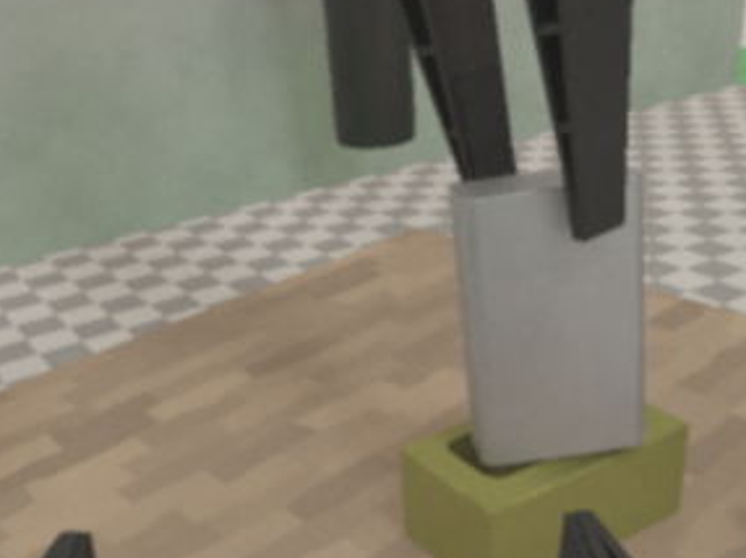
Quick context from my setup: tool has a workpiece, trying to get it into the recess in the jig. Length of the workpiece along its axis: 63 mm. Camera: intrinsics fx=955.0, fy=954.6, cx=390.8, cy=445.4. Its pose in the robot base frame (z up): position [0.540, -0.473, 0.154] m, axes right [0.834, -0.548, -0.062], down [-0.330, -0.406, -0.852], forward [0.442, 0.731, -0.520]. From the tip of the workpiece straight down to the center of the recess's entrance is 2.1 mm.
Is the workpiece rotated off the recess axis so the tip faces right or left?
right
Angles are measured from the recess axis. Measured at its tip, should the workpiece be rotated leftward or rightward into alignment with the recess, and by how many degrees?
Leftward, 4.4°
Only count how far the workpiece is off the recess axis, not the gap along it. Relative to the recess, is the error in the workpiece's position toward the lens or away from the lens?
Toward the lens
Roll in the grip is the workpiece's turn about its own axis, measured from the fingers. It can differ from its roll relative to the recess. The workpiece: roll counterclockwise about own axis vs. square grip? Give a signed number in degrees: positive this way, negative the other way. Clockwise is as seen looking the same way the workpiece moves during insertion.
-27.9
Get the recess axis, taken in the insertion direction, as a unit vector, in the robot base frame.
[0.00, 0.00, -1.00]
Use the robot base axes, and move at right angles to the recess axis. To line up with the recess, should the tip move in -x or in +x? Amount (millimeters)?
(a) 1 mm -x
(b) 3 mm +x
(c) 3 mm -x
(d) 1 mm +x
a
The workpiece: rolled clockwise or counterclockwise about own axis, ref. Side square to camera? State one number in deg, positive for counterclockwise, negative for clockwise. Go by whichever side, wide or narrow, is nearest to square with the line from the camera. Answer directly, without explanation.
11.9
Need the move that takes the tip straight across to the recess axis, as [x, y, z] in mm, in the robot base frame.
[-1.3, 7.8, 0.0]
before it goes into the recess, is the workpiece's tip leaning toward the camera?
yes
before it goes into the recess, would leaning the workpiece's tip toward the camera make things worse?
yes
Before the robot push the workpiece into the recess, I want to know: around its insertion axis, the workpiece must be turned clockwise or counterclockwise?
Counterclockwise
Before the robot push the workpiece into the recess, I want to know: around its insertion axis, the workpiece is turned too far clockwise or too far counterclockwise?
Too far clockwise
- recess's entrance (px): [531, 435]
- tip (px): [556, 438]
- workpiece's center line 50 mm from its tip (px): [545, 238]
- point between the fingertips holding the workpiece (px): [547, 228]
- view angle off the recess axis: 59.1°
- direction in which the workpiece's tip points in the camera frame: [0.12, 0.90, 0.43]
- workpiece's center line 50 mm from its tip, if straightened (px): [563, 244]
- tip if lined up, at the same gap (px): [532, 428]
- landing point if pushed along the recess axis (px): [556, 445]
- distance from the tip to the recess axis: 8 mm
